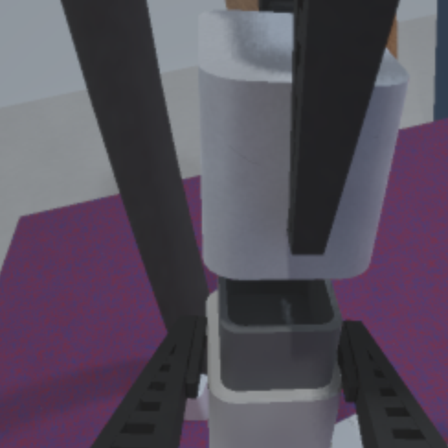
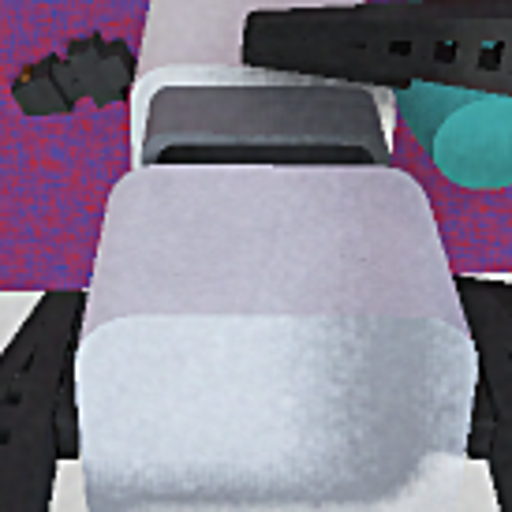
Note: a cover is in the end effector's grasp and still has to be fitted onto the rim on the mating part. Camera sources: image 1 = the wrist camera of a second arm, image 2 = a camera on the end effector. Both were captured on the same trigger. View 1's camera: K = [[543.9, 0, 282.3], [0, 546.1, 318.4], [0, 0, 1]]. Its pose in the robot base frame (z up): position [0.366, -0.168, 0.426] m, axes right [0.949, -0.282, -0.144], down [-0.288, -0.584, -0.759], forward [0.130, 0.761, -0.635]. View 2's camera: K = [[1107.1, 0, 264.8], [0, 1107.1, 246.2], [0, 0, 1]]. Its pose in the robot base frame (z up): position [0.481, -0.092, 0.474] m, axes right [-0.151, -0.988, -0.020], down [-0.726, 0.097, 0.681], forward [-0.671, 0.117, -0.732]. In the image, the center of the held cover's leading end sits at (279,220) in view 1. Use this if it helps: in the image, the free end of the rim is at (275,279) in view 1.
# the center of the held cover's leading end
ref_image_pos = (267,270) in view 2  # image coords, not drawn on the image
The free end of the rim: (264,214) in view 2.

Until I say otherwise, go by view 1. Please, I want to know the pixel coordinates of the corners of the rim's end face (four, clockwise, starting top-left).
(216,236), (317,236), (346,330), (221,333)
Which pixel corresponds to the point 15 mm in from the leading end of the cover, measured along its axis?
(285,146)
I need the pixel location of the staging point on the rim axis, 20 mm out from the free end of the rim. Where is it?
(282,194)
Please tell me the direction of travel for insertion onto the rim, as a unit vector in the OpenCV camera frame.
[-0.07, 0.76, 0.65]
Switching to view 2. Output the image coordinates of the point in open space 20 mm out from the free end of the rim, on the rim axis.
(268,293)
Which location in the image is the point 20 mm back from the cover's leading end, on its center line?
(271,365)
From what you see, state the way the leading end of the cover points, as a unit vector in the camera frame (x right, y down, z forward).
[-0.02, -0.51, 0.86]
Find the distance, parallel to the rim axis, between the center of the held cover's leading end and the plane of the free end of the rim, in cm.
1.45 cm
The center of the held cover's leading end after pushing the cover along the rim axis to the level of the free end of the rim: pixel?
(264,215)
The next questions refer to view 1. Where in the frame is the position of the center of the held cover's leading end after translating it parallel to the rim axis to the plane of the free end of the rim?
(274,279)
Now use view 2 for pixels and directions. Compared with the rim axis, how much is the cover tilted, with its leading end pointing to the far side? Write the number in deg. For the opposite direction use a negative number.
0
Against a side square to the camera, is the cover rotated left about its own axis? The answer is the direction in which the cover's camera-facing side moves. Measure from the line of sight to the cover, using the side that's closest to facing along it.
No
